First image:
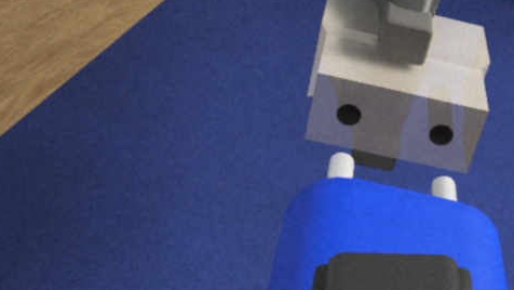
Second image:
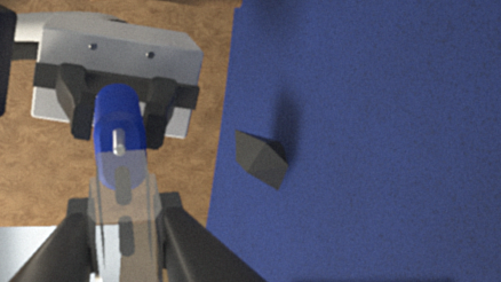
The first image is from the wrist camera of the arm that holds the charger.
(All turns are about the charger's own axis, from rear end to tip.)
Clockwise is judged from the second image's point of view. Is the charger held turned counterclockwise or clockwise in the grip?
counterclockwise
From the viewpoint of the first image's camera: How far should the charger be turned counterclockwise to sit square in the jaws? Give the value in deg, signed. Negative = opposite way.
14
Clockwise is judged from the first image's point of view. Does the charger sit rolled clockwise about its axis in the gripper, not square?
yes
